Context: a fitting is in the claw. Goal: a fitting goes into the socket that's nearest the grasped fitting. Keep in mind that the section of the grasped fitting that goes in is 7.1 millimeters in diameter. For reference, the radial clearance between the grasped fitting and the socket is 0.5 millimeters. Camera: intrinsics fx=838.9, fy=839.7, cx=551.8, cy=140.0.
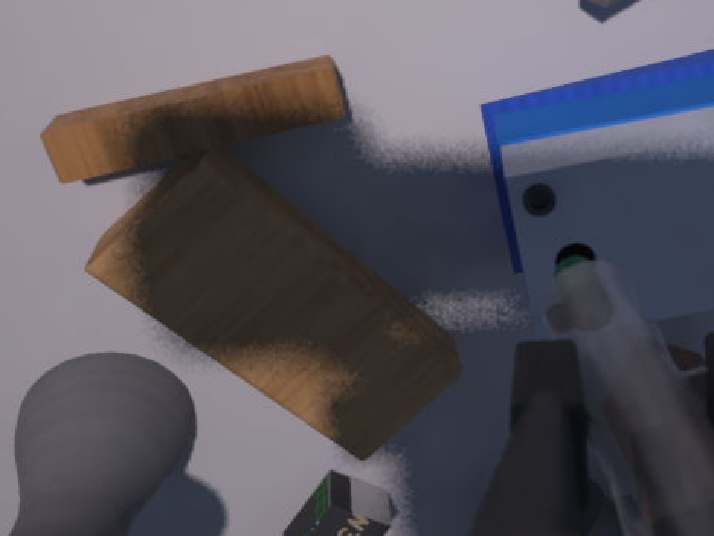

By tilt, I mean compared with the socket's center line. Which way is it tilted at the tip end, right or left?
left
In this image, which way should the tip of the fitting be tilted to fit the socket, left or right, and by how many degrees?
Right, 6 degrees
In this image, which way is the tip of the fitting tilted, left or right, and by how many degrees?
Left, 6 degrees
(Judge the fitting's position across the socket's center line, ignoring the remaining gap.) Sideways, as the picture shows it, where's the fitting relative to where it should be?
Too far left
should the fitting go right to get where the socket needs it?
yes
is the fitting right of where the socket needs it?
no
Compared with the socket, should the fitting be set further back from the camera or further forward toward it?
Further back
